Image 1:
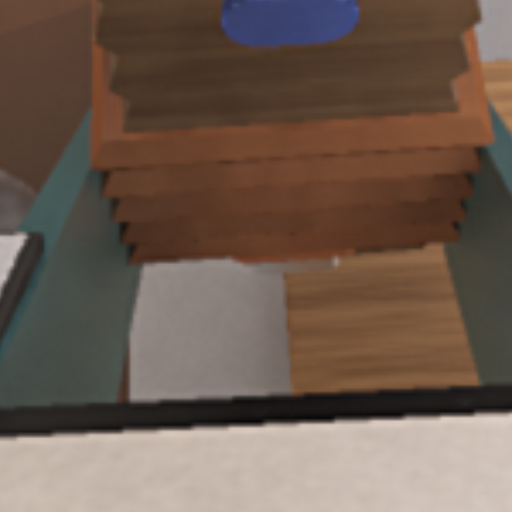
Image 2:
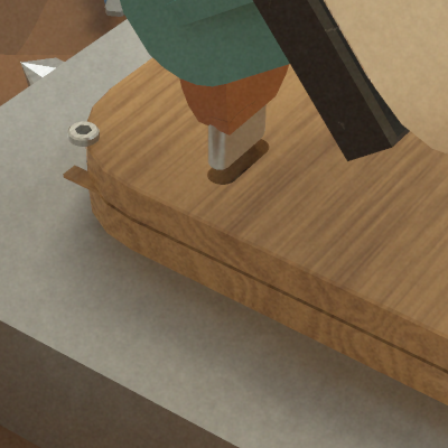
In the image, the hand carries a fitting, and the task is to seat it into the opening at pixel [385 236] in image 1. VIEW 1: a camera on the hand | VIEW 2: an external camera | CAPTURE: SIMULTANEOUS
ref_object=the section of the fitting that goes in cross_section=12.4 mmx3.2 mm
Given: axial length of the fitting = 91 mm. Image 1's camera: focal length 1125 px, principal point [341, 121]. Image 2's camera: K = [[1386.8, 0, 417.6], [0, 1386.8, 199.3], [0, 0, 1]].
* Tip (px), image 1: [292, 262]
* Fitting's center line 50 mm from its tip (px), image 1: [286, 68]
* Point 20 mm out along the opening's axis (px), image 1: [394, 179]
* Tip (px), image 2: [236, 148]
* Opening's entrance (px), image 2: [238, 160]
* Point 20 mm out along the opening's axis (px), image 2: [240, 61]
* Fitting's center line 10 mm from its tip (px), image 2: [238, 93]
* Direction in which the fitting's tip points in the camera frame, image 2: [-0.10, 0.76, 0.64]
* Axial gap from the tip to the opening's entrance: 16 mm
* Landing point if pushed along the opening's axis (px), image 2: [235, 229]
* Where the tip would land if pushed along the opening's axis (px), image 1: [294, 302]
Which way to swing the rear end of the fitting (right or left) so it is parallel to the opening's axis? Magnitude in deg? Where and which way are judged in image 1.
0 degrees
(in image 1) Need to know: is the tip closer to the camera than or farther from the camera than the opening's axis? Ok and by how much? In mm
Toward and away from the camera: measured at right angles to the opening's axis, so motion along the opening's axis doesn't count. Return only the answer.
Closer, 11 mm
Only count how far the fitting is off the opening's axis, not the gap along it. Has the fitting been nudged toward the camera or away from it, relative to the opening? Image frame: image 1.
Toward it
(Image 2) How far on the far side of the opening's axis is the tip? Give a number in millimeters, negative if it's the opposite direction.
-17
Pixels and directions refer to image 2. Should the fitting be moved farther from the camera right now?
Yes
